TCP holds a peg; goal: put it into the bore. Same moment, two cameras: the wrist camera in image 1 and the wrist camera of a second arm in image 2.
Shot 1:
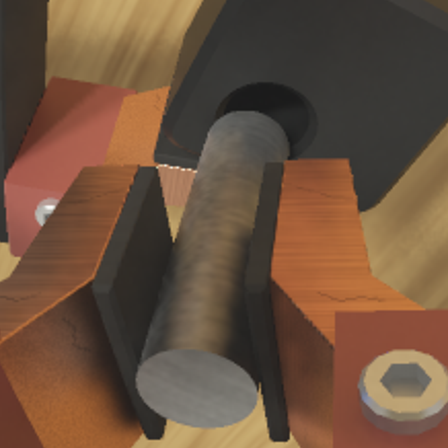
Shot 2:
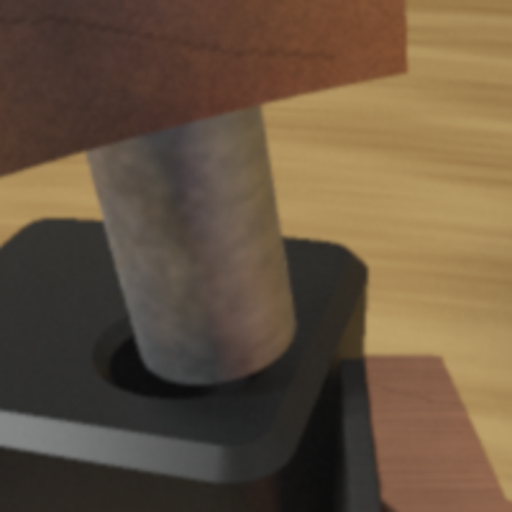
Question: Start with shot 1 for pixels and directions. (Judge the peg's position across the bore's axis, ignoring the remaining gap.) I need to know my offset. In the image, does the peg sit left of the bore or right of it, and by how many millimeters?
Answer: Left of it, 2 mm

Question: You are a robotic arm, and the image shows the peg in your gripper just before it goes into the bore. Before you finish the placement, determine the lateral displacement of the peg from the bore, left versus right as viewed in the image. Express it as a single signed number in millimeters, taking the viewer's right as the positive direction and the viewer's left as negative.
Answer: -2 mm

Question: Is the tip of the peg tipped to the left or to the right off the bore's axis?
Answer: right

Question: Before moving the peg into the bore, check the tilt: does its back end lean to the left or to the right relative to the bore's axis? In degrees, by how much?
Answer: left, 4°

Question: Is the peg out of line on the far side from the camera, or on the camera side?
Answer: On the far side from the camera, 2 mm.

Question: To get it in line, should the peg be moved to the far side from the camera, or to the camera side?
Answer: To the camera side, 2 mm.

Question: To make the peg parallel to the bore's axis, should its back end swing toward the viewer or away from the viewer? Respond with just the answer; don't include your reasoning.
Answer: away

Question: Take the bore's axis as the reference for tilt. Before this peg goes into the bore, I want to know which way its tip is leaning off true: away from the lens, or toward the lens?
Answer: Away from the lens
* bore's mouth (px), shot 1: (266, 124)
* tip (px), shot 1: (247, 147)
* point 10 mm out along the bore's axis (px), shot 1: (263, 173)
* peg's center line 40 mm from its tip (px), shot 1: (200, 371)
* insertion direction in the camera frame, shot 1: [-0.07, -0.72, 0.69]
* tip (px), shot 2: (217, 333)
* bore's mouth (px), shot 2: (185, 346)
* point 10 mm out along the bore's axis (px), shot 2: (176, 224)
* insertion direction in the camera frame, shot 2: [-0.01, 0.78, 0.62]
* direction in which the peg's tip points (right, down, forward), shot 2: [0.12, 0.71, 0.69]
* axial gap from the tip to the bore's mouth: 2 mm
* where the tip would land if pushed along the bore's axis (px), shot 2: (218, 359)
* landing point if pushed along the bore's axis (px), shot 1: (248, 137)
